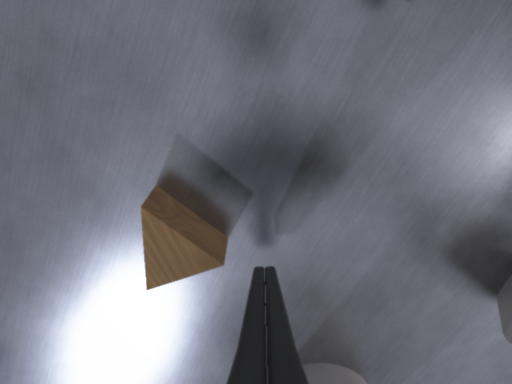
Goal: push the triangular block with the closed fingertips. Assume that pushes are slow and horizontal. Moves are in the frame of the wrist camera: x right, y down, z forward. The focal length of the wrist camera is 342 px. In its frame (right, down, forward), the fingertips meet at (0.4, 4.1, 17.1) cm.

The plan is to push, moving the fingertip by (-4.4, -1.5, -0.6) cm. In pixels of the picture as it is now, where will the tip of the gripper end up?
(174, 247)

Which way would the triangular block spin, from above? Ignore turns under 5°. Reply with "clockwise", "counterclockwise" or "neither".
counterclockwise
